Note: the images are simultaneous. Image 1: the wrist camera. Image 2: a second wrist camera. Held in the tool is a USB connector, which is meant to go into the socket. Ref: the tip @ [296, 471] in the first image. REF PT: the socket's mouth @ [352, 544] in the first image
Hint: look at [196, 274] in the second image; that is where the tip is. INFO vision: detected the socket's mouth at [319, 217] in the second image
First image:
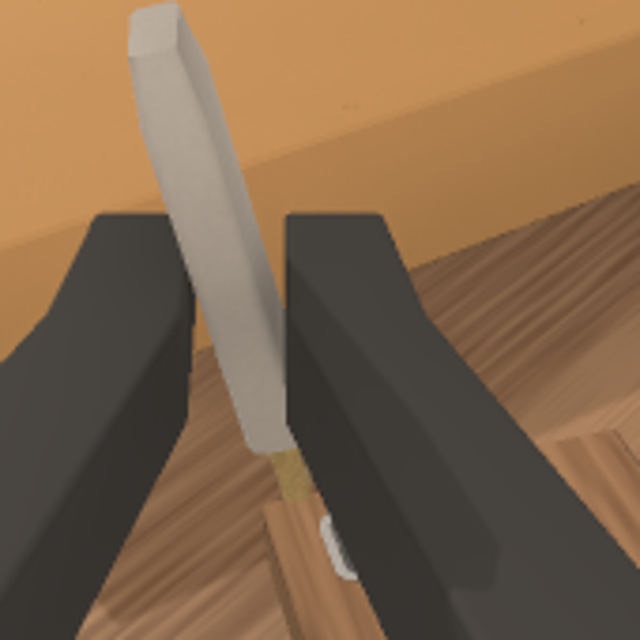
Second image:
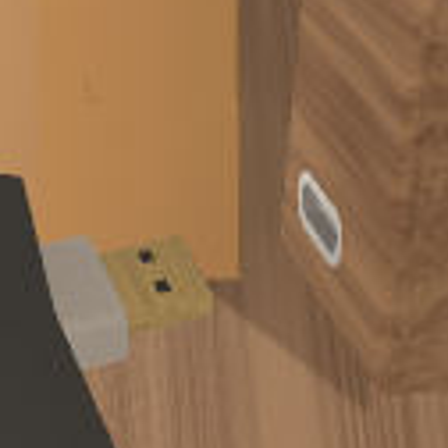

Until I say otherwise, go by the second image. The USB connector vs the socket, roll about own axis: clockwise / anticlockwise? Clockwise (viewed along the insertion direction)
clockwise
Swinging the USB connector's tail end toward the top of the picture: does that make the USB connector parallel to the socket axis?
yes
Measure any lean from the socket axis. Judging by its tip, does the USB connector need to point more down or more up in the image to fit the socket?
down
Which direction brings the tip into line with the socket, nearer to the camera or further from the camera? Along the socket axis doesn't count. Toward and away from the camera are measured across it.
nearer
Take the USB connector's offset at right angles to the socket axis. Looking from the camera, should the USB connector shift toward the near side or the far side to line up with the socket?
Near side
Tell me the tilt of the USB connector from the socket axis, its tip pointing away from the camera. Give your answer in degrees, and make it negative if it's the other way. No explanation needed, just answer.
+1
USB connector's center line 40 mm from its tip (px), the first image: [171, 85]
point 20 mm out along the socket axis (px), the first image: [330, 353]
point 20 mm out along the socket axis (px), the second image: [56, 225]
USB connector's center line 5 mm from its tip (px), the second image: [133, 288]
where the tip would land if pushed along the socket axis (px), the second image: [315, 270]
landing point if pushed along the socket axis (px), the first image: [307, 556]
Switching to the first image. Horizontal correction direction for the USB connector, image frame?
right
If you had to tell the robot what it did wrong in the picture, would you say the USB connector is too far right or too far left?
I'd say it's too far left.
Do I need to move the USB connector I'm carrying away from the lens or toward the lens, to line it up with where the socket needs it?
I need to move it away from the lens.
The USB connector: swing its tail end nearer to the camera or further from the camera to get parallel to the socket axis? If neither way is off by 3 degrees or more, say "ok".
further
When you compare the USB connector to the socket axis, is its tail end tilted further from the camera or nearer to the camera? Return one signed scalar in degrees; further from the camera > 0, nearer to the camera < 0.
-8
